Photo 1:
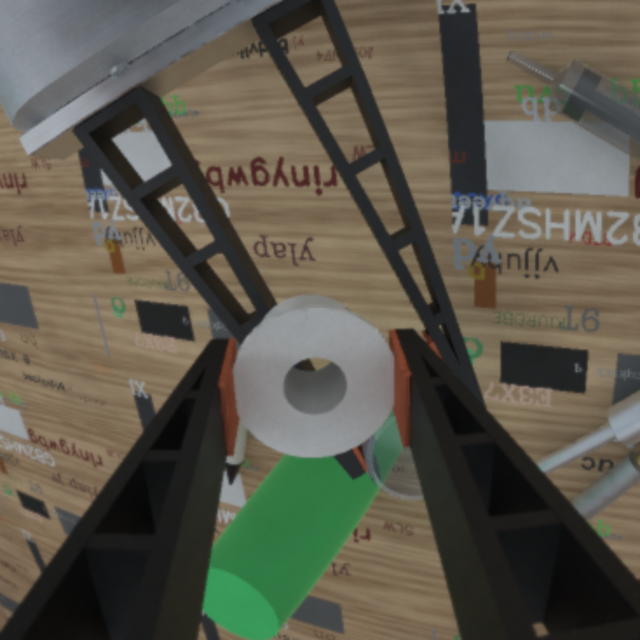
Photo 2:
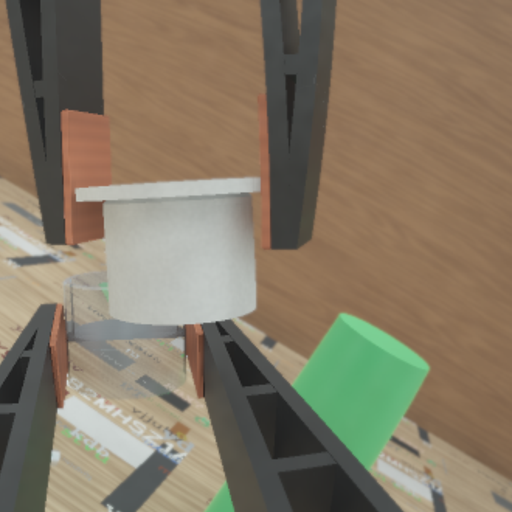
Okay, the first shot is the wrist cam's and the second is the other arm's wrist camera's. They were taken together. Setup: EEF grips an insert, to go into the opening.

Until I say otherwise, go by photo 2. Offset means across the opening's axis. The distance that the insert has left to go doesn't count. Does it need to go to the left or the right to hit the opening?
left
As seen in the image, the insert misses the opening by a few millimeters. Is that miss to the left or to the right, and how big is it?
To the right, 11 mm
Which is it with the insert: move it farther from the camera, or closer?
Move it farther from the camera, 38 mm.
